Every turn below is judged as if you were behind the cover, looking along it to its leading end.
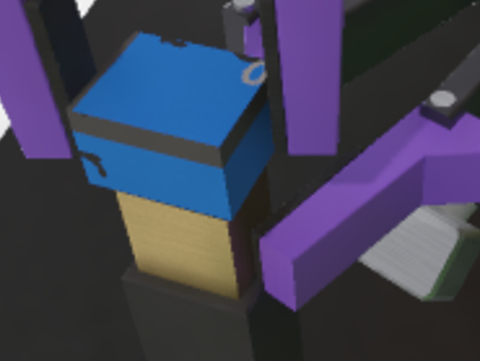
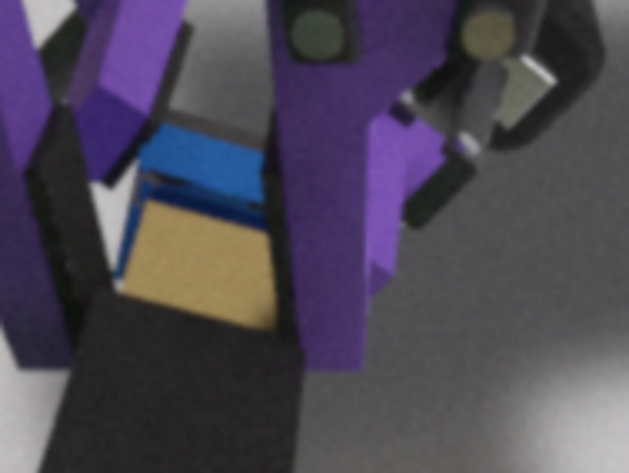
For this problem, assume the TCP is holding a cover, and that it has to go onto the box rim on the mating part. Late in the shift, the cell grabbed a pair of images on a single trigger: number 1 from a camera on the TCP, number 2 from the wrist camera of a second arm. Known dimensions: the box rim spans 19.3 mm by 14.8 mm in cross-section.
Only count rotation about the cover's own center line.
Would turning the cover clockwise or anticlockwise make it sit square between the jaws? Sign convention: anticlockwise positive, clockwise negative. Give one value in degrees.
20
